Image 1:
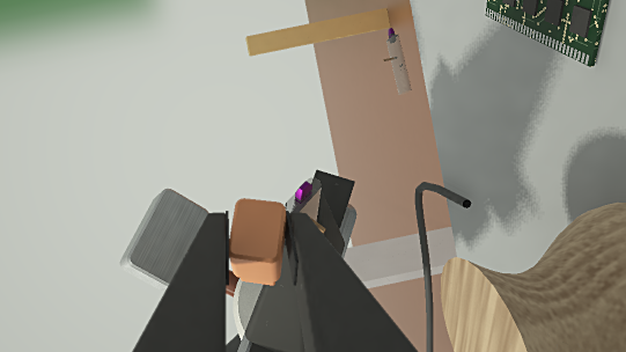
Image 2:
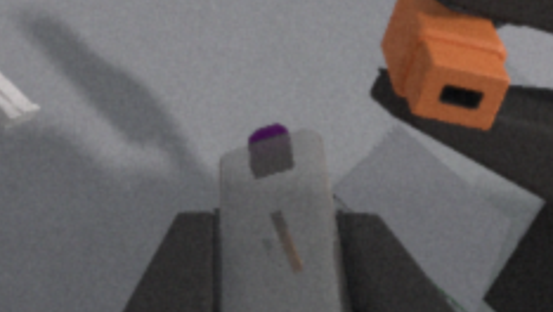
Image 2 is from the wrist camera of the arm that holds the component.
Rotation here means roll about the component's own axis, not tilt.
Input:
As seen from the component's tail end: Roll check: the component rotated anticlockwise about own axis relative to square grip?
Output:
yes

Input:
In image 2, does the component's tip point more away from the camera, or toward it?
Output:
away

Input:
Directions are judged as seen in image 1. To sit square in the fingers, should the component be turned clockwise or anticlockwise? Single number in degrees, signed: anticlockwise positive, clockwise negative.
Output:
20

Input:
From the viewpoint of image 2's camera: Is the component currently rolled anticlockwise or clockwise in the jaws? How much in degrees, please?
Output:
anticlockwise, 20°
